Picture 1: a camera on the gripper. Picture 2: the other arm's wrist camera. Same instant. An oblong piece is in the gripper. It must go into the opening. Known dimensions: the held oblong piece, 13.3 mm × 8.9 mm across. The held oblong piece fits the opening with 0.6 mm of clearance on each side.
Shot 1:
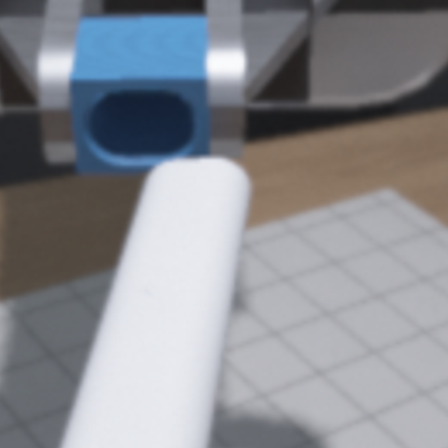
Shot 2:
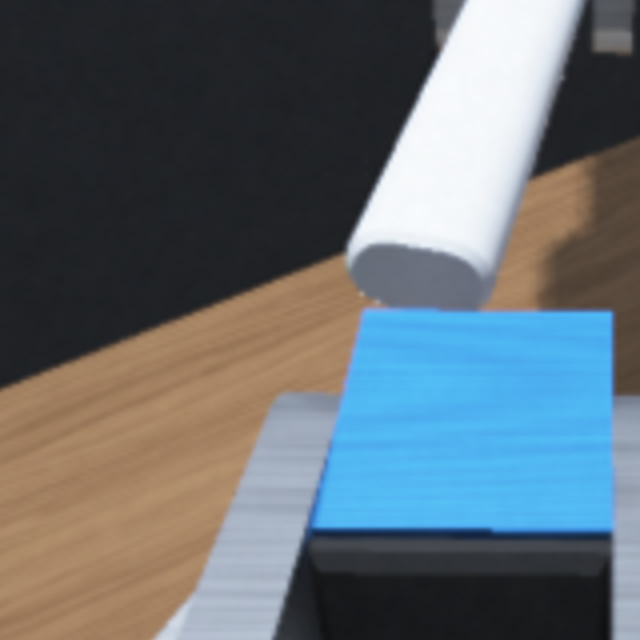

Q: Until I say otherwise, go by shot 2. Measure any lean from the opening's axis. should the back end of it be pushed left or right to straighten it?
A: left

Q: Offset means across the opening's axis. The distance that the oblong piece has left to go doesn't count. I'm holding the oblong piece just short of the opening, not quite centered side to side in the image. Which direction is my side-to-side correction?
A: Rightward.

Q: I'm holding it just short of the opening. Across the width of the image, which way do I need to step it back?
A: To the right.

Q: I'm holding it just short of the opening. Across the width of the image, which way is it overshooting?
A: To the left.

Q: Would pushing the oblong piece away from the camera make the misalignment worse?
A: Yes
